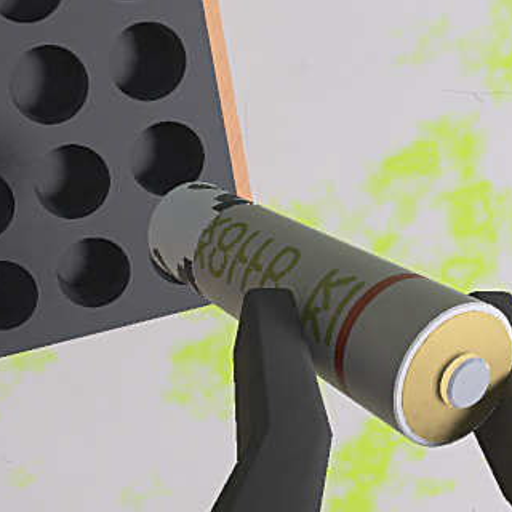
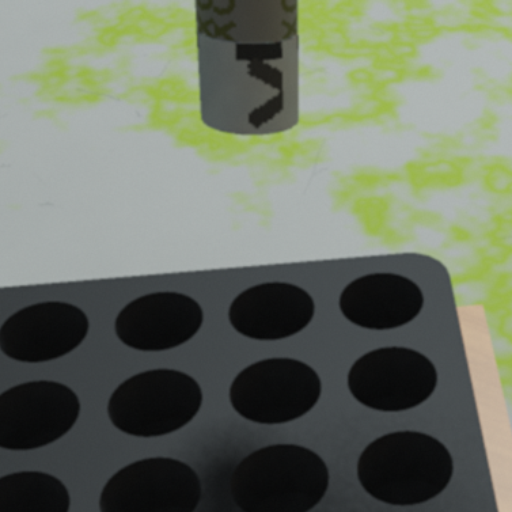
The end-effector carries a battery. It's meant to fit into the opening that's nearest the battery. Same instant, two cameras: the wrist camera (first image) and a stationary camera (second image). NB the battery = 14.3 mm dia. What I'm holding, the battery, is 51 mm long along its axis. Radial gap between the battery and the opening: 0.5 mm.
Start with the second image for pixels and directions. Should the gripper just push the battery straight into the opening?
Not yet. Swing the battery's rear end 6° to the left and 15° nearer to the camera, pivoting on its leading end. Shift the battery 1.1 mm to the left and 5.7 mm further from the camera. Then slide it straight in.
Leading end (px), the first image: (190, 228)
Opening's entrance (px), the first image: (167, 159)
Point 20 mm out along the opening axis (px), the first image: (189, 178)
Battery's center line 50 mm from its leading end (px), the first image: (459, 378)
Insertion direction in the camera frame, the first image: [-0.11, -0.25, 0.96]
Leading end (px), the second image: (250, 120)
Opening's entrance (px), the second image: (271, 310)
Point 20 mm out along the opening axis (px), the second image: (258, 222)
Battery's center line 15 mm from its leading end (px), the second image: (247, 19)
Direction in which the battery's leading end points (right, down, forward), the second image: [-0.08, 0.87, 0.49]
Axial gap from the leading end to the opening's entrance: 43.8 mm
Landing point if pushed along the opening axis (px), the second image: (281, 331)
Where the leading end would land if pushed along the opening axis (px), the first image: (141, 172)
